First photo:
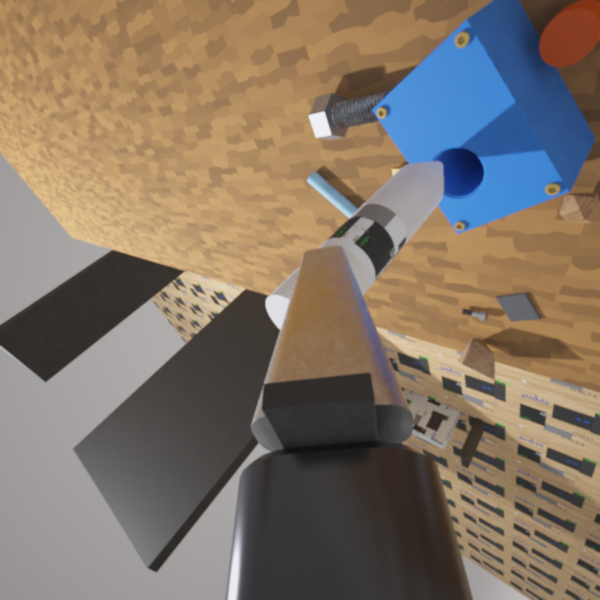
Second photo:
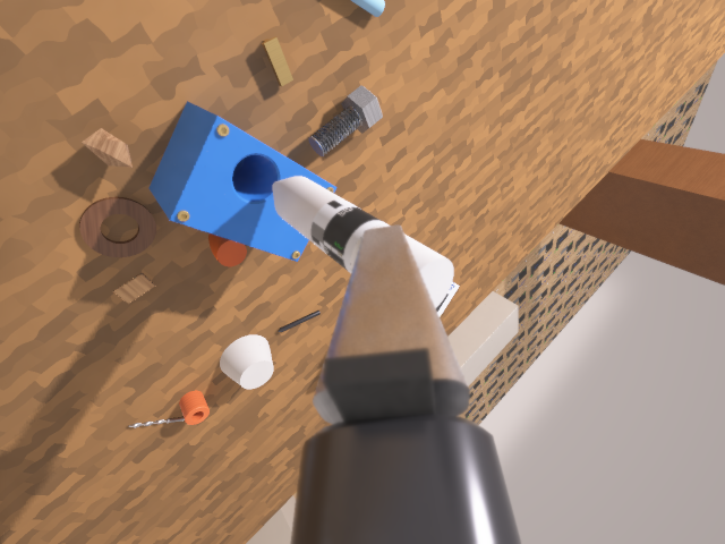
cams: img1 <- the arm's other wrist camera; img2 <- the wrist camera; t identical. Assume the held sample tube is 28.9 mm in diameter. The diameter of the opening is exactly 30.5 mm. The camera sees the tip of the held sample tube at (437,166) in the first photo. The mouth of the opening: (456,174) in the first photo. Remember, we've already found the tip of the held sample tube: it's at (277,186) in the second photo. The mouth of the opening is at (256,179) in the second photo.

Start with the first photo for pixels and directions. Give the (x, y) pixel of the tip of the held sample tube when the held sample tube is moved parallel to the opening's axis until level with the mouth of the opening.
(442,160)

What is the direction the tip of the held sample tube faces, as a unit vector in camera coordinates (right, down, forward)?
[0.61, -0.63, 0.49]

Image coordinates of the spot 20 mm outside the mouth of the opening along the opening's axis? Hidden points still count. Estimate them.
(442,190)

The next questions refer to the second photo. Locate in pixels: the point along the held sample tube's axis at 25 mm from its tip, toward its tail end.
(295,199)

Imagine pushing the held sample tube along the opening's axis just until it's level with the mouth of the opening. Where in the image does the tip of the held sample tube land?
(272,183)

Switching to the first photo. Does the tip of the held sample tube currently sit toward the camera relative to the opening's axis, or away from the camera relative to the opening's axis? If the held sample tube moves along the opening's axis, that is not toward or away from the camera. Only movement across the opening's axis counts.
toward

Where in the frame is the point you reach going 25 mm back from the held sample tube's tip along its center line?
(418,187)

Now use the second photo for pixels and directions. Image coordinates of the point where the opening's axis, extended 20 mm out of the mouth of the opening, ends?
(269,188)
